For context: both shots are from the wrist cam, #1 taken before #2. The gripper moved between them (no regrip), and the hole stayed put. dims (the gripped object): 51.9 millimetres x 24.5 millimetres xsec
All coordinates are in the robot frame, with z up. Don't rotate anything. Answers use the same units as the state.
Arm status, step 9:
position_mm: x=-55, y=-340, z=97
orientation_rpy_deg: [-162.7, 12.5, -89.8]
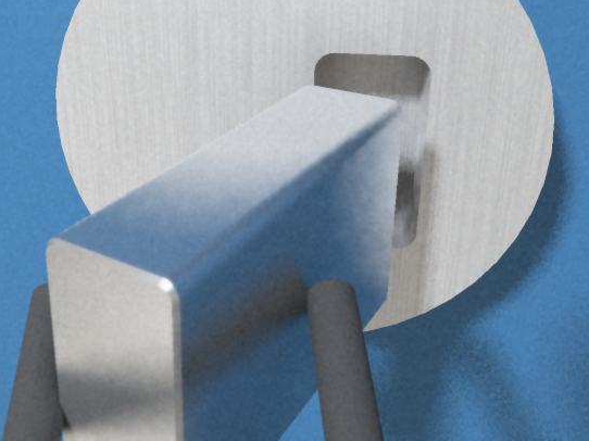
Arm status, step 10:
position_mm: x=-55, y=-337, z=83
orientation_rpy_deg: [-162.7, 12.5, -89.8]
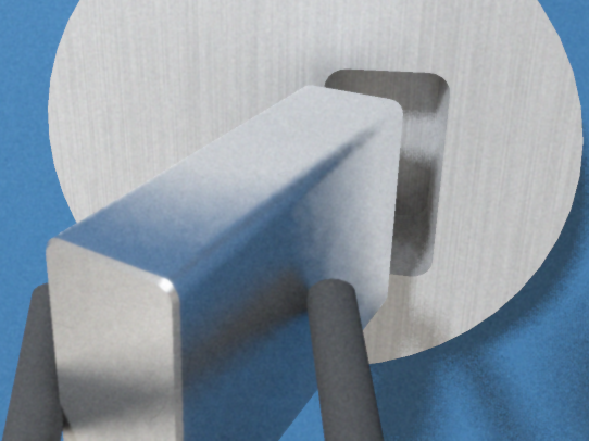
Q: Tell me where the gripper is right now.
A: x=-55, y=-337, z=83

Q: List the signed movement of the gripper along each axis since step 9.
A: x=0, y=3, z=-14

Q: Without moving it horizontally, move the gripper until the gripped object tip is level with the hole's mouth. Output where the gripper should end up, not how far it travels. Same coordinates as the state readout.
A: x=-55, y=-337, z=69
